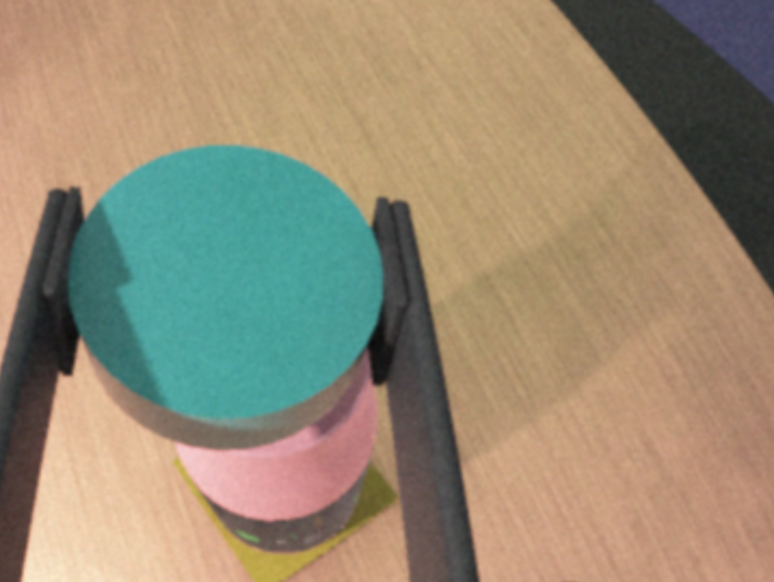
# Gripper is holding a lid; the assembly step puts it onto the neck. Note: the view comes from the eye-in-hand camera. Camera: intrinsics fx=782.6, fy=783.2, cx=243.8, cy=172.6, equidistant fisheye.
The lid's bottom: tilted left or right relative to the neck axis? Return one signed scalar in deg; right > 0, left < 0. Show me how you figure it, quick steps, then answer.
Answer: Bottom at [225, 314]
10 mm back along its center line: [225, 287]
If it were straight, that would be at [219, 289]
The difference has a component of 6.8 px right
At about 6.14 px/mm, that's 6.8 / 6.14 = 1.1 mm
Its tail end leans asin(1.1 / 10) = 6° that way, so its bottom points left
Final answer: -6
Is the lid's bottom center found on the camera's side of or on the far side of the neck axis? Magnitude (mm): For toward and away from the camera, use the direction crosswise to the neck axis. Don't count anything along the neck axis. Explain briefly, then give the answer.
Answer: Bottom at [225, 314], neck at [264, 352]
Gap along the axis ≈ 24.3 mm
Pushed straight on, it lands at [237, 364]
Its miss has a component of 6.1 px towards the camera
Scale that way ≈ 4.57 px/mm
Offset = 6.1 / 4.57 = 1.3 mm
Final answer: Camera's side, 1.3 mm
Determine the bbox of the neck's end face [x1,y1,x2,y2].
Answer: [162, 261, 368, 452]
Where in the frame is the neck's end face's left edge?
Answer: [163, 371]
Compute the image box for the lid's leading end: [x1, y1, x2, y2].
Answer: [84, 198, 366, 451]
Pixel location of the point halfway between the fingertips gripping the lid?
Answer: [227, 237]
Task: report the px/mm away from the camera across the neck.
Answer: 4.6
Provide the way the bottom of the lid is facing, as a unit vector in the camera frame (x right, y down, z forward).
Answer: [-0.03, 0.60, 0.80]
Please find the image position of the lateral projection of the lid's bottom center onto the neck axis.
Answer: [257, 301]
